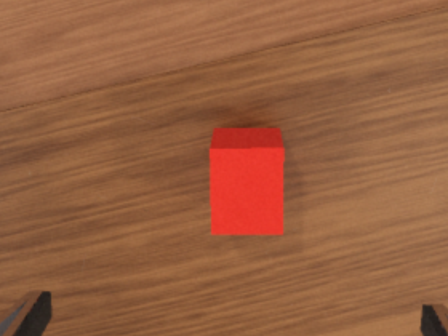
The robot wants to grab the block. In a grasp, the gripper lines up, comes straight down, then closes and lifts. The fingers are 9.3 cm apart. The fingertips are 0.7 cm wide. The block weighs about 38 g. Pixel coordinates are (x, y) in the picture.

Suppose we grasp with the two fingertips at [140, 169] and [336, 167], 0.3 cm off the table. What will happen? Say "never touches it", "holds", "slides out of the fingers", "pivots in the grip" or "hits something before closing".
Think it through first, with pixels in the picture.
Way in: clear.
The fingers overlap it by 3.2 cm from their tips.
Width at the pads: 3.0 cm
Once gripped, the pads press on it head-on.
Weight: about 38 g
Center of mass: [247, 178], 0.0 cm horizontally from the middle of where it's gripped
The pads can hold that.
Answer: holds
